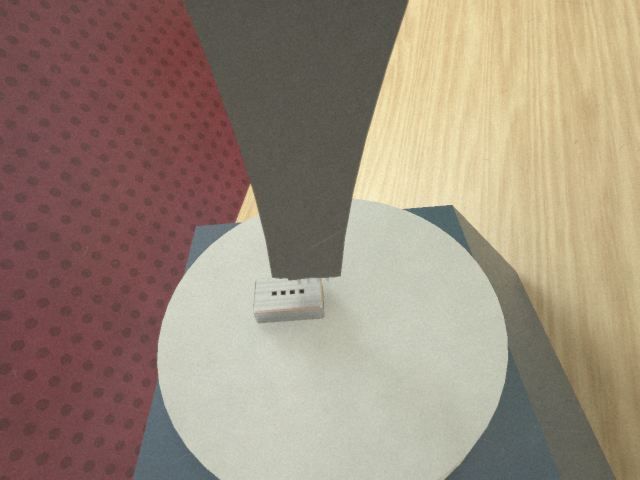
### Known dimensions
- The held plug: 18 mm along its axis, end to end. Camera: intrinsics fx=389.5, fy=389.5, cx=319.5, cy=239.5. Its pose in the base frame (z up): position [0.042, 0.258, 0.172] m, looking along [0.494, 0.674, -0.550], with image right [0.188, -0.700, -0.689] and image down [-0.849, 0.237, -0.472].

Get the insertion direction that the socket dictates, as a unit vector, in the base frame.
[-0.19, 0.60, -0.78]
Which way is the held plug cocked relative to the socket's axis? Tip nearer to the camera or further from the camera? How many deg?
further, 12°
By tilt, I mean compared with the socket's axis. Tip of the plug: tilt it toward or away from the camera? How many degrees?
Toward, 12°
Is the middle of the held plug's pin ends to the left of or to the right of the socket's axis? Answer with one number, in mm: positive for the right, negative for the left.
7.5
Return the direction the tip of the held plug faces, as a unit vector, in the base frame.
[0.04, 0.59, -0.81]
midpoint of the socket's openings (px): (287, 292)
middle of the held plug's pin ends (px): (313, 281)
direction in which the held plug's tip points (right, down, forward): [0.15, 0.49, 0.86]
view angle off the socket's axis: 36°
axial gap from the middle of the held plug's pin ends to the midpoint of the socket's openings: 3.6 mm
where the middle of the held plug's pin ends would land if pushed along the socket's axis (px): (314, 289)
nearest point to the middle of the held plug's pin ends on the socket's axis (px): (285, 284)
